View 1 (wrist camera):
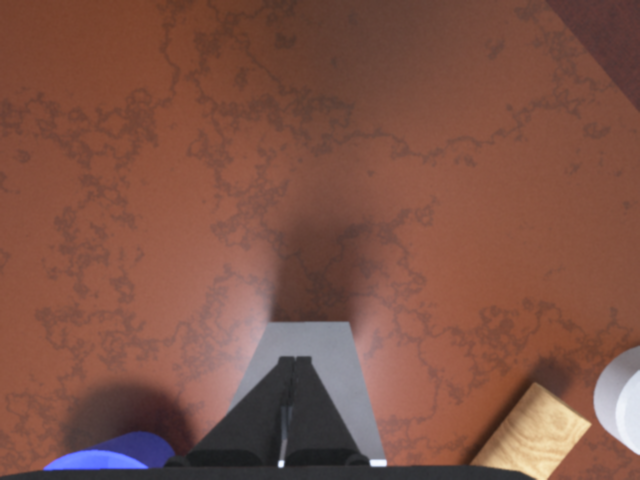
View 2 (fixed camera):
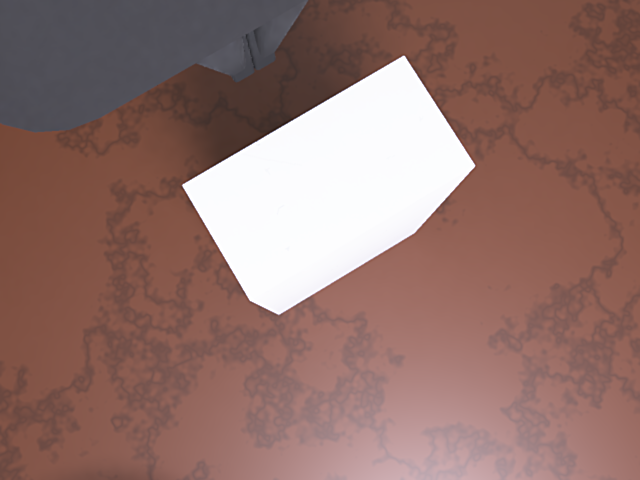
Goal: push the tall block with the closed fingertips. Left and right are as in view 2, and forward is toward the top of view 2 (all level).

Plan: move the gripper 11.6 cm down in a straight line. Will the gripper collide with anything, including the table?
Yes
